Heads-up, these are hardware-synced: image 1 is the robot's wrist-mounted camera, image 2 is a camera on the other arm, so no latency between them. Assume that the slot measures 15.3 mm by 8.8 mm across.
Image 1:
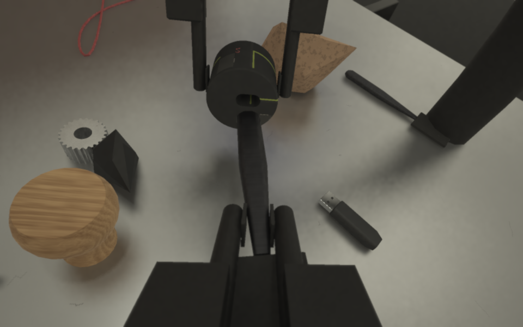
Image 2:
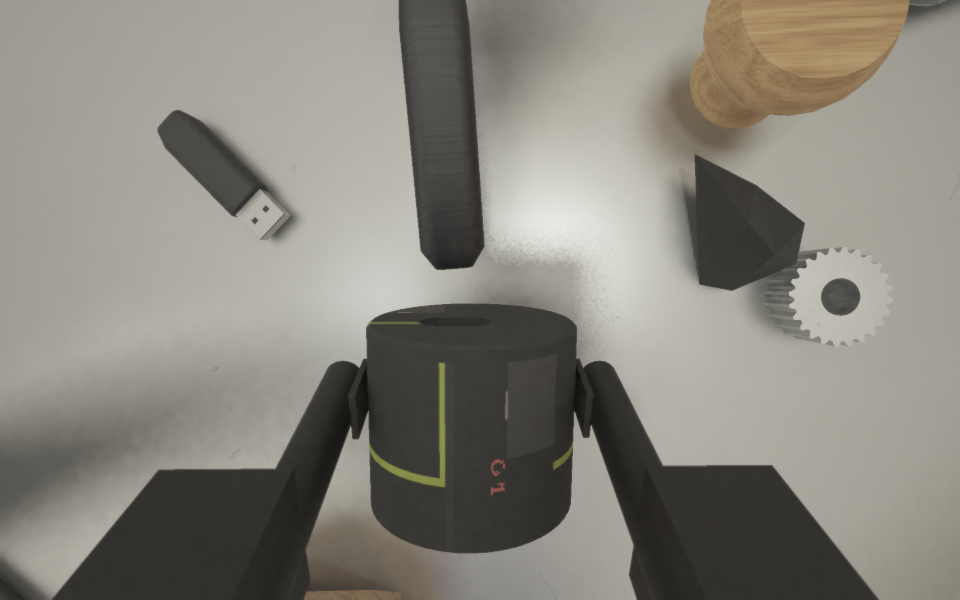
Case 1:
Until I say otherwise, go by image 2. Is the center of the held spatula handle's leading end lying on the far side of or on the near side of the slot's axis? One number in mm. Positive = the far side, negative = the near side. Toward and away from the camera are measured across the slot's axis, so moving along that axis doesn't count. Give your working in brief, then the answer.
Image 2: leading end at (454, 267), slot at (455, 321)
Image 1: leading end at (247, 114), slot at (248, 100)
Let g be the gap along the axis, d the offset away from image 2's camera, and s the offset to the right in image 2
s ≈ -0.3 mm
In image 2 it looks 11.4 mm out along the axis: 0.98 g + 0.2 d = 11.4
In image 1 it looks 7.8 mm out along the axis: 0.54 g + 0.84 d + 0.02 s = 7.8
Solving: g = 11.2 mm, d = 2.1 mm
So: +2.1
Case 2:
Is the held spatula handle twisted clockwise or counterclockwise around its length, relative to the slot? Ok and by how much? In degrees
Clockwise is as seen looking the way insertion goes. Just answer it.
4° counterclockwise
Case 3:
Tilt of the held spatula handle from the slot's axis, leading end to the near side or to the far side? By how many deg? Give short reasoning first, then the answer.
Leading end at (454, 267)
30 mm back along its center line: (442, 118)
If it were straight, that would be at (454, 119)
The difference has a component of 1.9 px to the near side
At about 0.9 px/mm, that's 1.9 / 0.9 = 2.1 mm
Its tail end leans asin(2.1 / 30) = 4° that way, so its leading end points to the far side
So: 4° to the far side
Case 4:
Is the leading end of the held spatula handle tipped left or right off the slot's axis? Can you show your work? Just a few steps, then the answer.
Leading end at (454, 267)
30 mm back along its center line: (442, 118)
If it were straight, that would be at (454, 119)
The difference has a component of 12.0 px left
At about 5.01 px/mm, that's 12.0 / 5.01 = 2.4 mm
Its tail end leans asin(2.4 / 30) = 5° that way, so its leading end points right
So: right
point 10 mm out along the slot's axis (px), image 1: (247, 110)
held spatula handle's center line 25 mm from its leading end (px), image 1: (250, 139)
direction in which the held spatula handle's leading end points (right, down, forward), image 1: [-0.11, -0.65, 0.75]
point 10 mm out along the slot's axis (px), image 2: (455, 274)
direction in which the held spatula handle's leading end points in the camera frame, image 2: [0.07, 0.97, 0.23]
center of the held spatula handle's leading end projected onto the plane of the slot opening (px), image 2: (454, 319)
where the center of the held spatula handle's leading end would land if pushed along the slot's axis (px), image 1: (248, 103)
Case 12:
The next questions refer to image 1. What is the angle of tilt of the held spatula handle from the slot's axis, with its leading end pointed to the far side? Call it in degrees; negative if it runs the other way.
+4
